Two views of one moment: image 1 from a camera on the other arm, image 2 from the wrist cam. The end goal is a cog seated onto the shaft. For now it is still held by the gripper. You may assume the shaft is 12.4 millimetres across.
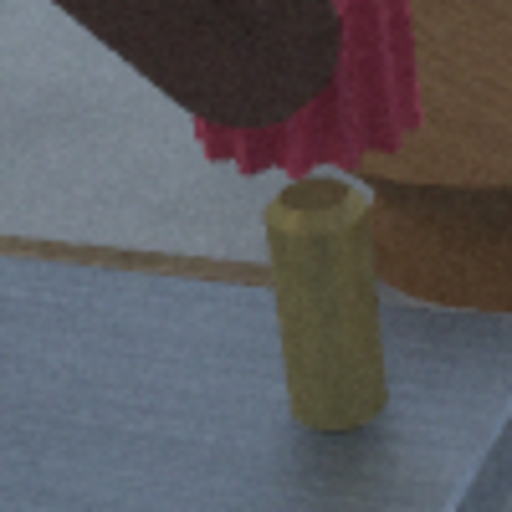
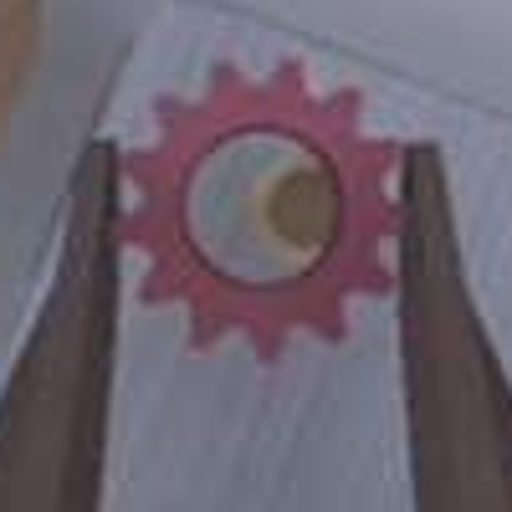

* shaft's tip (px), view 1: (313, 193)
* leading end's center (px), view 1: (310, 125)
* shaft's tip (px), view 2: (307, 208)
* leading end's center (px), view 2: (261, 206)
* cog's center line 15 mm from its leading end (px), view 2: (262, 207)
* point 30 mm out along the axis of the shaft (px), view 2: (321, 206)
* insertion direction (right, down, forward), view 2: [-0.01, 0.15, 0.99]
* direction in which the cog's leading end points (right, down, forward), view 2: [0.00, 0.14, 0.99]
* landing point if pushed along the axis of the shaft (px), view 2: (260, 206)
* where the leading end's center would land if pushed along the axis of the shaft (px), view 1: (316, 174)
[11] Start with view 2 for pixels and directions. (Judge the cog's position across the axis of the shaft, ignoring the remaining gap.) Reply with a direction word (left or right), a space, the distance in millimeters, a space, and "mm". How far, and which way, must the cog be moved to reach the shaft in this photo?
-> right 4.9 mm
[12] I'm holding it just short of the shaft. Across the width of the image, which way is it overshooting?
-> To the left.
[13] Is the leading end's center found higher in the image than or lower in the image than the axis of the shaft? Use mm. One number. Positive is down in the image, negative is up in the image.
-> -0.1
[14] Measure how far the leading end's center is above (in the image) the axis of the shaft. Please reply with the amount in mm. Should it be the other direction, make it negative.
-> 0.1
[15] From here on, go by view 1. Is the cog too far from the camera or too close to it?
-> Too far from the camera, by 4.9 mm.
